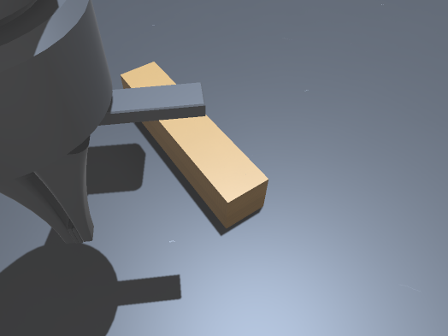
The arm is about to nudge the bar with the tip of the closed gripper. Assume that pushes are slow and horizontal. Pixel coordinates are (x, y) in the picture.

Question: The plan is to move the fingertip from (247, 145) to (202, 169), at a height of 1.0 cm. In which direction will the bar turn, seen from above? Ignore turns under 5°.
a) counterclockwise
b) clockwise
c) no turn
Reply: b
